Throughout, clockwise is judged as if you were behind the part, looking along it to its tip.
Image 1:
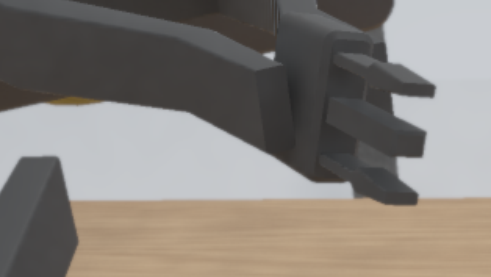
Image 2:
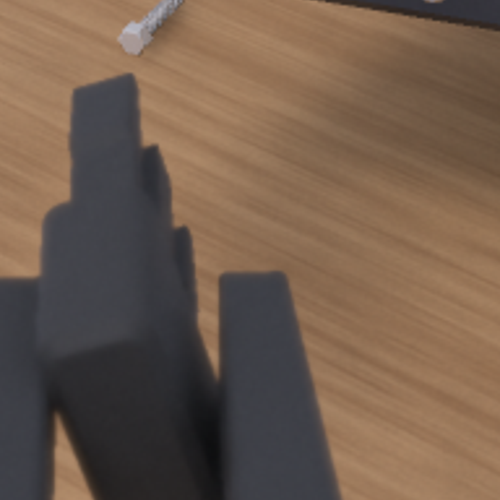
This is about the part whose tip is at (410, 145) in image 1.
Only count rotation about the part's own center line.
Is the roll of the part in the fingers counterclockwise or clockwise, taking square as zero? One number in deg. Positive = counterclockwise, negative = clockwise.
16.4
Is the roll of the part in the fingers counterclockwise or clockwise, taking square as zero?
Counterclockwise
